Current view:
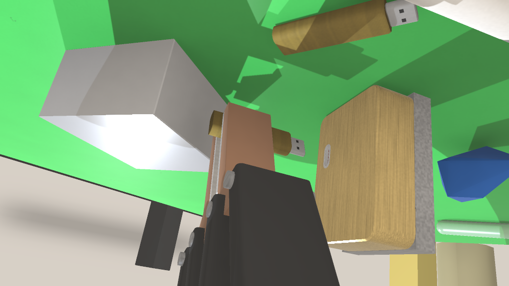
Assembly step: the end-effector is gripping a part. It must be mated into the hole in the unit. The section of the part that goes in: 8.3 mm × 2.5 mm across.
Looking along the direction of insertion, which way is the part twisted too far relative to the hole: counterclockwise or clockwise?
counterclockwise
